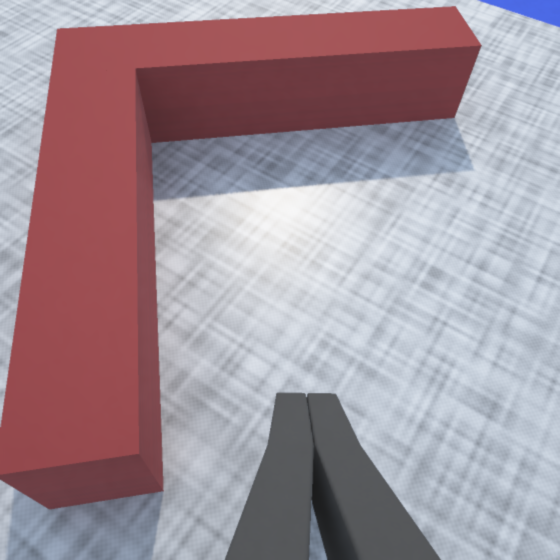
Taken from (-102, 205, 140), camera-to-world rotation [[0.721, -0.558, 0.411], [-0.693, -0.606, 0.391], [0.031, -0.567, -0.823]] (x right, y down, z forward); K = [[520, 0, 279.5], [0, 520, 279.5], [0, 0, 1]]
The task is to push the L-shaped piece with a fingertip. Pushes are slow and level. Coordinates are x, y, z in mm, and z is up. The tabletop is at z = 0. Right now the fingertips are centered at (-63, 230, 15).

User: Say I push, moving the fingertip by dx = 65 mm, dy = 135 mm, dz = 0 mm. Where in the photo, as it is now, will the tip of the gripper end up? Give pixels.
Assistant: (180, 72)

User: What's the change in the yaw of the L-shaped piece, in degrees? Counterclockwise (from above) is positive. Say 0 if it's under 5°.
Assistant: 0
